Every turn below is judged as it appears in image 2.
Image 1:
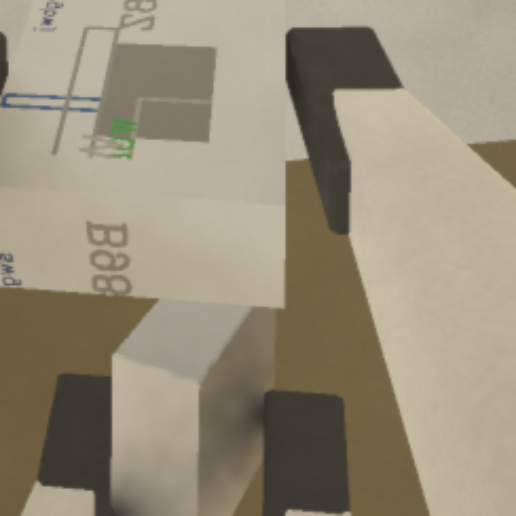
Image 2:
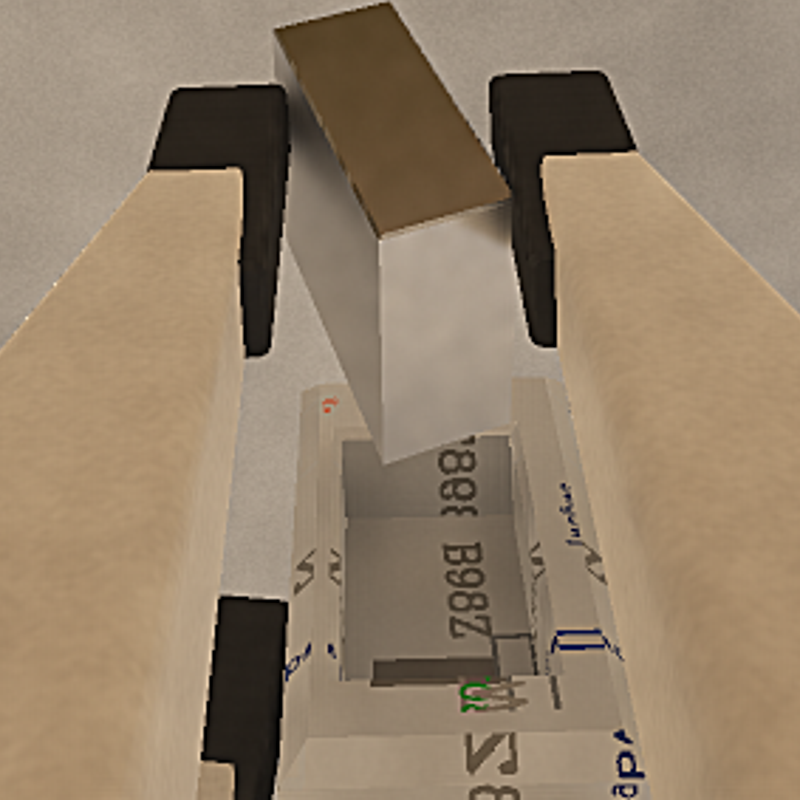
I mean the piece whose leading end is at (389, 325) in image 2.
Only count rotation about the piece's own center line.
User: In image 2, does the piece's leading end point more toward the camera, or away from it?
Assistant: away

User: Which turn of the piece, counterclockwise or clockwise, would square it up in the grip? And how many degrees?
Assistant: clockwise, 19°
